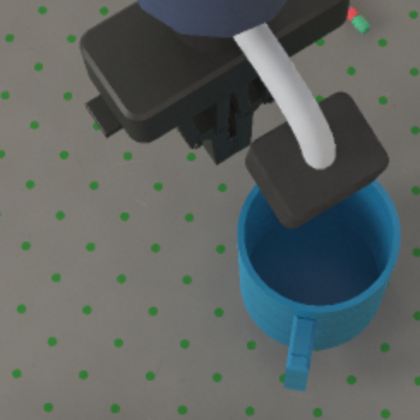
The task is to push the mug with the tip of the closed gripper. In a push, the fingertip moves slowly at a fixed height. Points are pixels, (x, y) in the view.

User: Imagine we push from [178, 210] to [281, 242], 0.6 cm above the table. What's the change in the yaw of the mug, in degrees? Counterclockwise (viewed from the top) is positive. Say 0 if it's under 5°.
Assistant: -24

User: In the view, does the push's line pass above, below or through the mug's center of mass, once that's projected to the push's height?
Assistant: Above it

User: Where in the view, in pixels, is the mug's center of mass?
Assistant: [312, 272]

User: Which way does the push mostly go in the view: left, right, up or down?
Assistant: right
